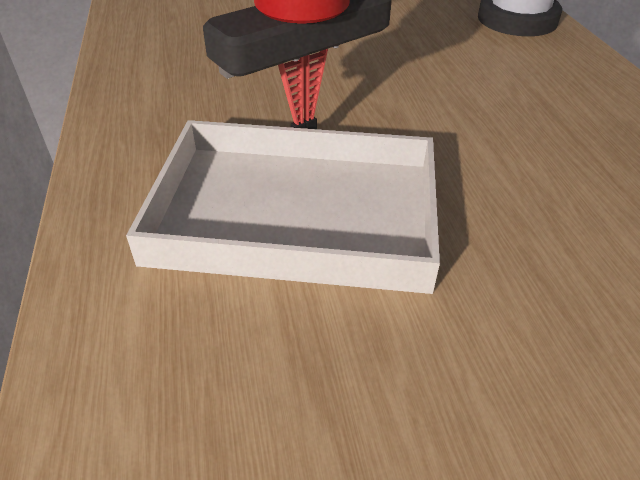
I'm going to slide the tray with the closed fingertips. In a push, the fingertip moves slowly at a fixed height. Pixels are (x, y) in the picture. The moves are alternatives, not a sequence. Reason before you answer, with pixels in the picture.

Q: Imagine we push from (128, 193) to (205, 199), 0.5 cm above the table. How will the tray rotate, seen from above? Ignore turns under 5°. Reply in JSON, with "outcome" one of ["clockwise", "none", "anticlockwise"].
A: Center of mass: (296, 203)
The line of the push goes through the center of mass.
That leaves almost no lever to turn it.
Answer: {"outcome": "none"}

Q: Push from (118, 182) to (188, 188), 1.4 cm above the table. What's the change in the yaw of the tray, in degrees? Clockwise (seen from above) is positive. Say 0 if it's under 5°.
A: Center of mass: (296, 203)
The line of the push goes through the center of mass.
That leaves almost no lever to turn it.
Answer: 0

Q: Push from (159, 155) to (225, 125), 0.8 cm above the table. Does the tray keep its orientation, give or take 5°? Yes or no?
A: Center of mass: (296, 203)
Looking along the push, its line passes 11.4 cm left of the center of mass.
Pushing on the left turns it clockwise.
Answer: No
